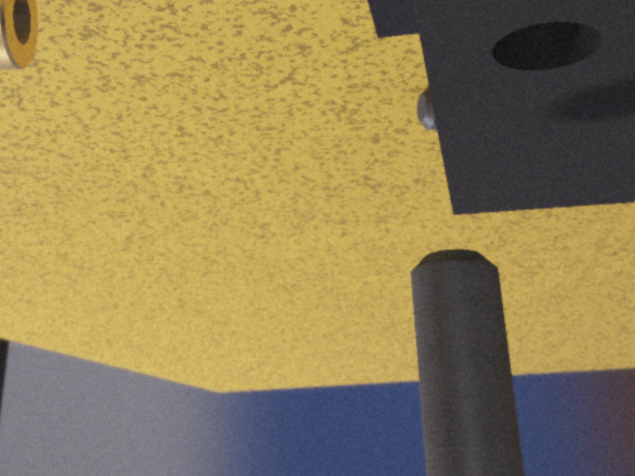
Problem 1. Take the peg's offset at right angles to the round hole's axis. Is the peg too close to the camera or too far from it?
Too far
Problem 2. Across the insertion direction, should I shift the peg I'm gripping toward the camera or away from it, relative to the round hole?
I should shift it toward the camera.
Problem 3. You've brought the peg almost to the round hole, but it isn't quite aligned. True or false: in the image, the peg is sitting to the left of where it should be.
True
